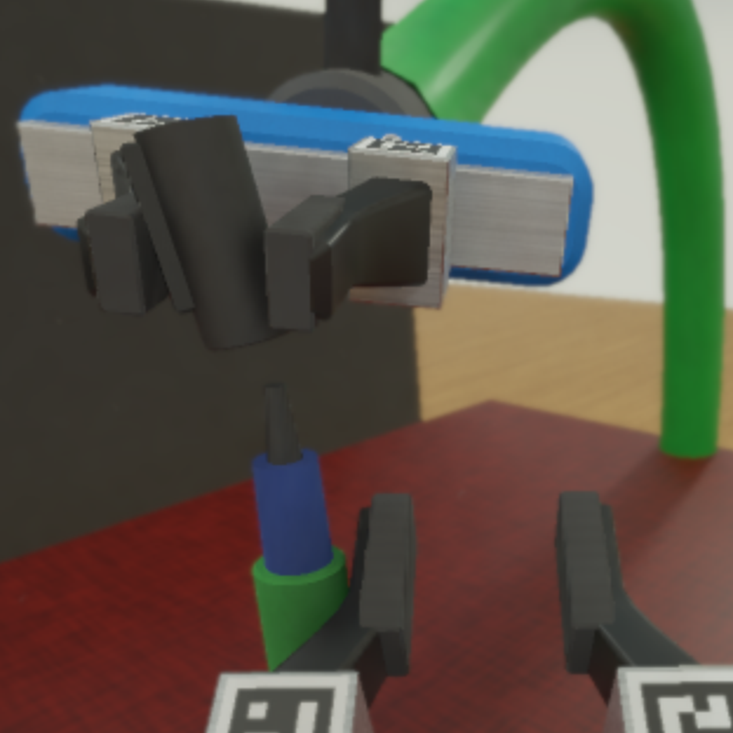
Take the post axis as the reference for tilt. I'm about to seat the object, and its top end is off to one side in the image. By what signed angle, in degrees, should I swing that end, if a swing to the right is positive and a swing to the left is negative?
9°
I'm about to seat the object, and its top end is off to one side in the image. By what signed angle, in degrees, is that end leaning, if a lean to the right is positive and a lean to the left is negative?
-9°
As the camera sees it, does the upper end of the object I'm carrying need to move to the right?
Yes
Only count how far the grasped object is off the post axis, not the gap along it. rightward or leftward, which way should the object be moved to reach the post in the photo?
rightward
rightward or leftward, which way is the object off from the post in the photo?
leftward
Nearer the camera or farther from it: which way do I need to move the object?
Nearer the camera.
